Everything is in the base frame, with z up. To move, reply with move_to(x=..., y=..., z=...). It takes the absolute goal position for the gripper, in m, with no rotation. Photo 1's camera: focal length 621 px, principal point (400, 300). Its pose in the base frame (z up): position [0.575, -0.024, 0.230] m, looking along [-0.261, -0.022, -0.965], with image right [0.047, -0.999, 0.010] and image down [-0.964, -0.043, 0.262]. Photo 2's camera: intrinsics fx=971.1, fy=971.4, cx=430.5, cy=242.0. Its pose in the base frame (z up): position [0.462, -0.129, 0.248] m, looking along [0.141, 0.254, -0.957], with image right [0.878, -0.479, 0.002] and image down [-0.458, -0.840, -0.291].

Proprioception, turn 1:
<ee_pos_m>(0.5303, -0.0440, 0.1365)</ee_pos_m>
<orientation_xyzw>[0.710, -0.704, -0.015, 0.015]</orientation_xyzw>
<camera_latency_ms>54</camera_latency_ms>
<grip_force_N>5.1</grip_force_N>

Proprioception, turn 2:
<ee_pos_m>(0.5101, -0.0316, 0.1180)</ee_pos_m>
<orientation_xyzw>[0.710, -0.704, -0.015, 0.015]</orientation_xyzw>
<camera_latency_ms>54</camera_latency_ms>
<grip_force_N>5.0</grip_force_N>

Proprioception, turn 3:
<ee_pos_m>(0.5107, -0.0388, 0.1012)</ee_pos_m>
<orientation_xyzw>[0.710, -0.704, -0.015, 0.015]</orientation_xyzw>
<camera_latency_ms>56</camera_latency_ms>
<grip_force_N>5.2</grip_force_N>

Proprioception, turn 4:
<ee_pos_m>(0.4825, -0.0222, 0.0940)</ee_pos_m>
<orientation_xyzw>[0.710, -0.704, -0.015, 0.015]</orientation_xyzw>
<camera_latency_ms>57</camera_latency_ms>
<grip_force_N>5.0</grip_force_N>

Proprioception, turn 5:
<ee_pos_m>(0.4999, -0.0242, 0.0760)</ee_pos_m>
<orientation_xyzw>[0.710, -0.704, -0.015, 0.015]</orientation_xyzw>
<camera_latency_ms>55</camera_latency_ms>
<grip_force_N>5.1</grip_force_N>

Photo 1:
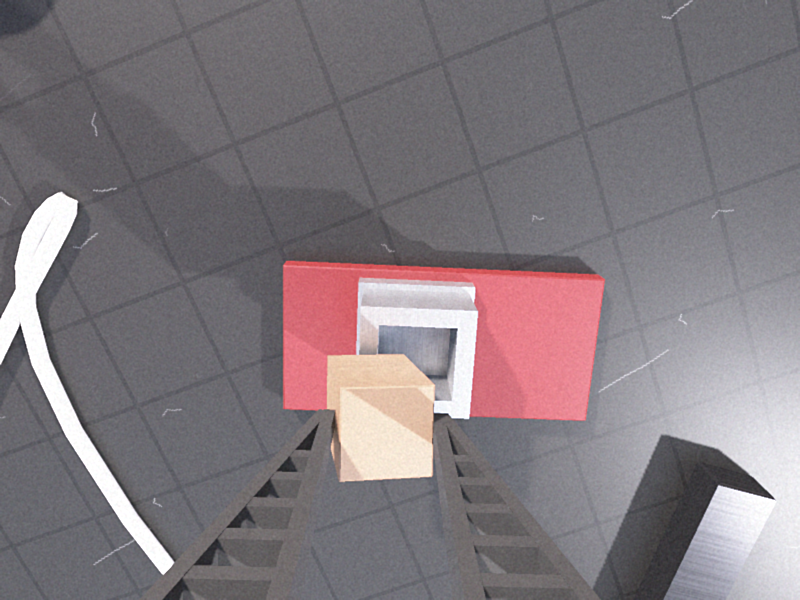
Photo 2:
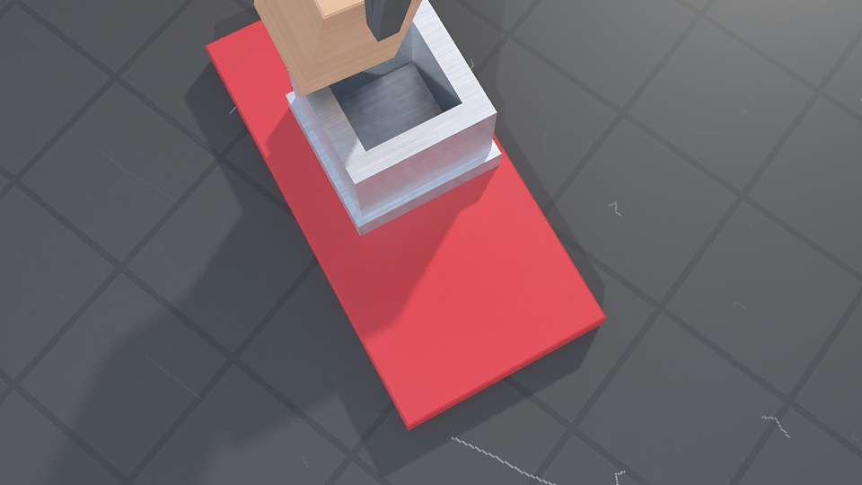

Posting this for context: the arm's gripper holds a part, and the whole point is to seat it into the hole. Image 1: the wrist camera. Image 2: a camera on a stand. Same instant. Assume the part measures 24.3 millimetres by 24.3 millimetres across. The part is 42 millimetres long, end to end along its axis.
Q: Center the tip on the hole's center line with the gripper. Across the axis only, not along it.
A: move_to(x=0.5080, y=-0.0403, z=0.0760)
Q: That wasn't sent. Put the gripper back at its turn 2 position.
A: move_to(x=0.5101, y=-0.0316, z=0.1180)
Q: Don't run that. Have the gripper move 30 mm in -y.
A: move_to(x=0.4999, y=-0.0542, z=0.0760)
